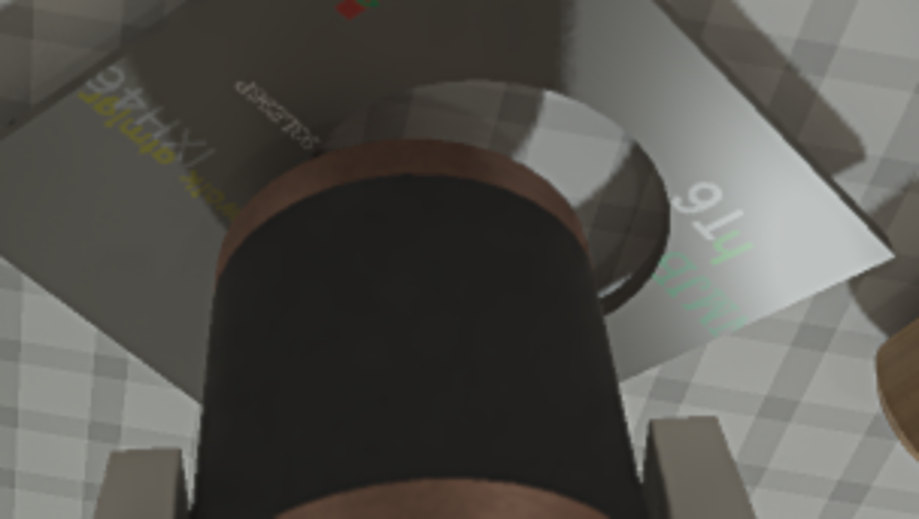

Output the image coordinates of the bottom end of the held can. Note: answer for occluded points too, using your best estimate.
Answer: [402, 256]
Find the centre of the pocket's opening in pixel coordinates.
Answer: [481, 221]
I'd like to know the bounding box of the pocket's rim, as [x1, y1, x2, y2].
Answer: [297, 80, 670, 344]
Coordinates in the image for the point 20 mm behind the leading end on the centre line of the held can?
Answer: [414, 467]
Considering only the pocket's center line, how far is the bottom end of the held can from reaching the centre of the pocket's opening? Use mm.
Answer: 3.2 mm
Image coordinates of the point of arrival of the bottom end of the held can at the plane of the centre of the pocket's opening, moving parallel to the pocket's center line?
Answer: [404, 229]
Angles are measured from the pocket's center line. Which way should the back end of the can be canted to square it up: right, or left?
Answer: It should be canted left.
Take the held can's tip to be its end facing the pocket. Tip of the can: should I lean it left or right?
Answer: Right.
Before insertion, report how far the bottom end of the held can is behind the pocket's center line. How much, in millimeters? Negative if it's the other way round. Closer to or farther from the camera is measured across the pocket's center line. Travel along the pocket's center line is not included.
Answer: 1.8
